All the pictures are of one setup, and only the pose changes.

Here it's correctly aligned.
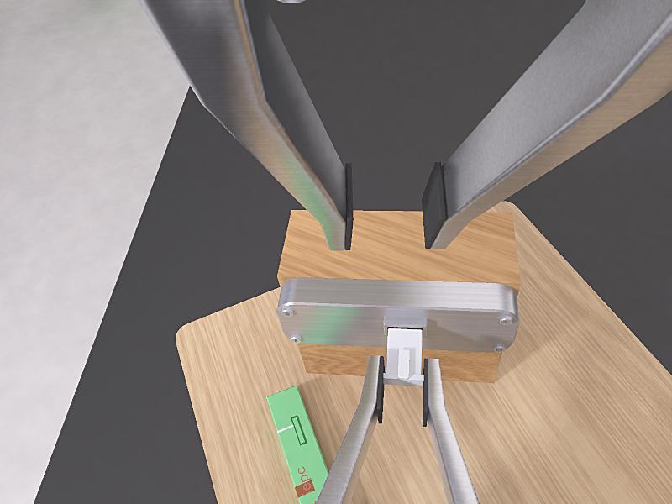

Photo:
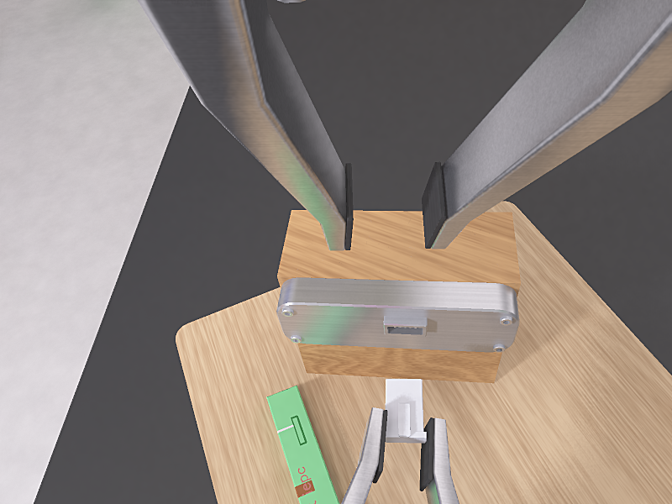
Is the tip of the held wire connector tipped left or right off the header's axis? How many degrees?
Left, 2°
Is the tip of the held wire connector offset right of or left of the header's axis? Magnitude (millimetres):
Right, 0.2 mm
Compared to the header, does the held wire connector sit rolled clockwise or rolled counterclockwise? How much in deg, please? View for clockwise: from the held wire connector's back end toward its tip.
Counterclockwise, 1°
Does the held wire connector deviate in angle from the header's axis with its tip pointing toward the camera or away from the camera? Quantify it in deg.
0°
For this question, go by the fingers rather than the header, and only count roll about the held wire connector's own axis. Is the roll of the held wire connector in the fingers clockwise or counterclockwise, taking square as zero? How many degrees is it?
Counterclockwise, 12°
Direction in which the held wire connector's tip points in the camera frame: [0.07, -0.78, 0.62]

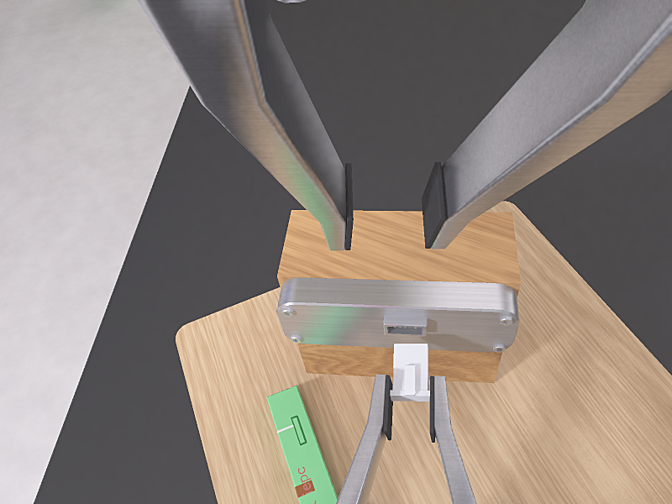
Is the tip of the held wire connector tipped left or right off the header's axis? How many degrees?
Left, 1°
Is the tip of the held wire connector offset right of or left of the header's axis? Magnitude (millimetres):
Right, 2.5 mm
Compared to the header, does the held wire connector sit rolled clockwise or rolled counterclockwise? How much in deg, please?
Counterclockwise, 5°
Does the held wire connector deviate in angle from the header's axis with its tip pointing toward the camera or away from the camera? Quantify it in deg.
Toward, 2°
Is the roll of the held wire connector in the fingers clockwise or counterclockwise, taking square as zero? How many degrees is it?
0°
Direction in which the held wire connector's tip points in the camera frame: [0.09, -0.79, 0.60]

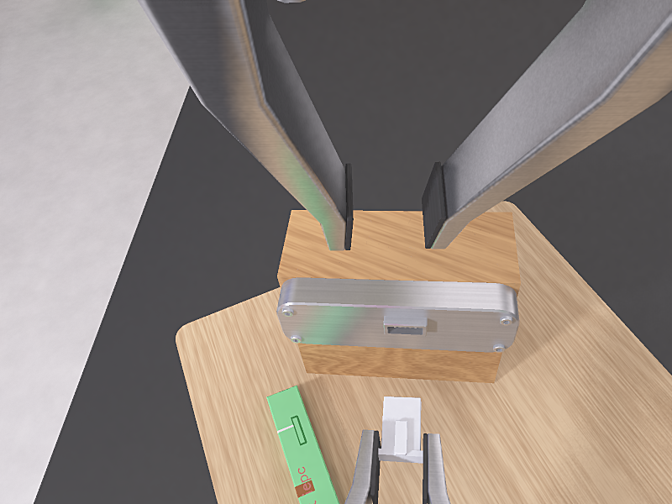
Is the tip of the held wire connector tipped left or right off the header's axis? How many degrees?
0°
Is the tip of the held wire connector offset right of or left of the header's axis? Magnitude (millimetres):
Left, 0.1 mm
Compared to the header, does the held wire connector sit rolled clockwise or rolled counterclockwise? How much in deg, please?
Counterclockwise, 1°
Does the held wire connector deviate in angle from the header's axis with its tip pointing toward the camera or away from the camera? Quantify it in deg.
Away, 5°
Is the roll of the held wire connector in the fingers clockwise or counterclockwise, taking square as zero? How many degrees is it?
0°
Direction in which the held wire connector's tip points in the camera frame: [0.11, -0.72, 0.69]

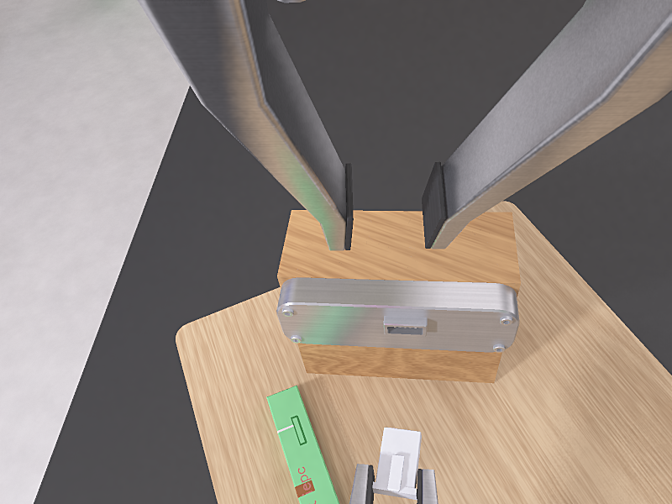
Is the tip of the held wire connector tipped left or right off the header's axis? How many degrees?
Right, 6°
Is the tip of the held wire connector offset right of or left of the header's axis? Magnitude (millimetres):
Right, 0.5 mm
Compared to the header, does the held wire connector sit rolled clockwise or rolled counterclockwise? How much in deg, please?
Counterclockwise, 4°
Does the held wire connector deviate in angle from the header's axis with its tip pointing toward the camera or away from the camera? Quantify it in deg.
Away, 1°
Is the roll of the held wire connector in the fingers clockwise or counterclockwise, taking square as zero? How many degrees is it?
Counterclockwise, 4°
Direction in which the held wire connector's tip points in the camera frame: [0.21, -0.75, 0.62]

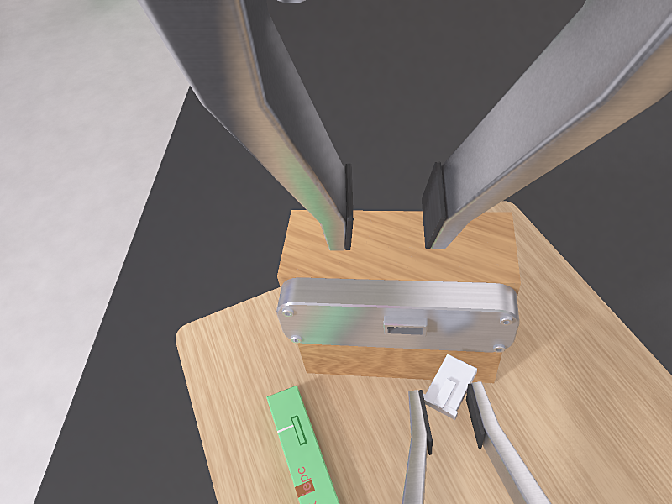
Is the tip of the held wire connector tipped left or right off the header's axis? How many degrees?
Right, 27°
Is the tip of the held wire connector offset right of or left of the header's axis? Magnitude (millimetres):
Right, 22.2 mm
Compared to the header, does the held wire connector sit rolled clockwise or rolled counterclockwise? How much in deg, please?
Counterclockwise, 1°
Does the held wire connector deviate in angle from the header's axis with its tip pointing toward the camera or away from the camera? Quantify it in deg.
Toward, 6°
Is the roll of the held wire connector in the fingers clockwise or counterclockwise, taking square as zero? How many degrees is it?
Counterclockwise, 3°
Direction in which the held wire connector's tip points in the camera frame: [0.53, -0.75, 0.40]

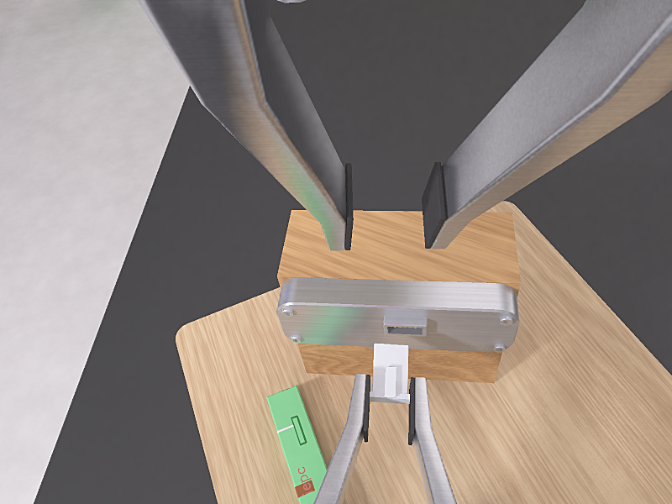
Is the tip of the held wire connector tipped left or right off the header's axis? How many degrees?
Left, 1°
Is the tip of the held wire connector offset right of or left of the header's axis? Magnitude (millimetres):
Left, 5.1 mm
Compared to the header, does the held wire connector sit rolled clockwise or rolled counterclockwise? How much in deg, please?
Clockwise, 4°
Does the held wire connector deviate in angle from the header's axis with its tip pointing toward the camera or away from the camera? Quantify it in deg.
Toward, 4°
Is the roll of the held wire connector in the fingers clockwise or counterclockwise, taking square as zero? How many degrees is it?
Clockwise, 1°
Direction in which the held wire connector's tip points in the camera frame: [0.09, -0.82, 0.57]

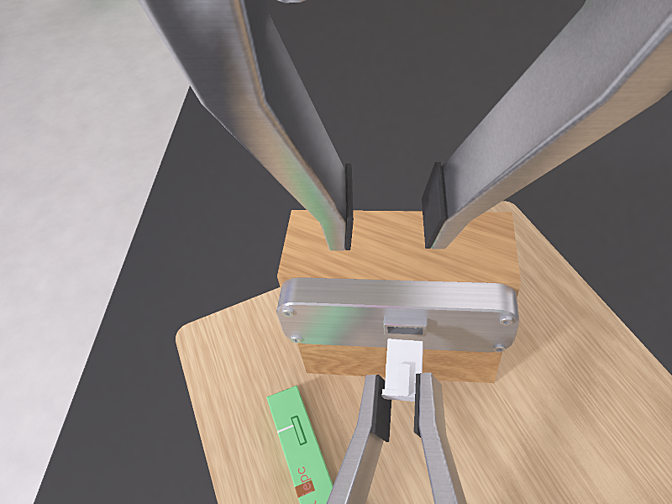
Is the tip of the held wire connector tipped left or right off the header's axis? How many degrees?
Right, 1°
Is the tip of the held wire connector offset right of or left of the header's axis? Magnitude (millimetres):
Right, 0.2 mm
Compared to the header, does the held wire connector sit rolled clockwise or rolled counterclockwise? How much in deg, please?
Clockwise, 2°
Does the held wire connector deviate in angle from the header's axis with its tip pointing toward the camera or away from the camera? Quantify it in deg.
Toward, 8°
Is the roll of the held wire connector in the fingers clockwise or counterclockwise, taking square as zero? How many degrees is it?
Clockwise, 21°
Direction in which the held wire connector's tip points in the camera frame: [0.11, -0.86, 0.51]
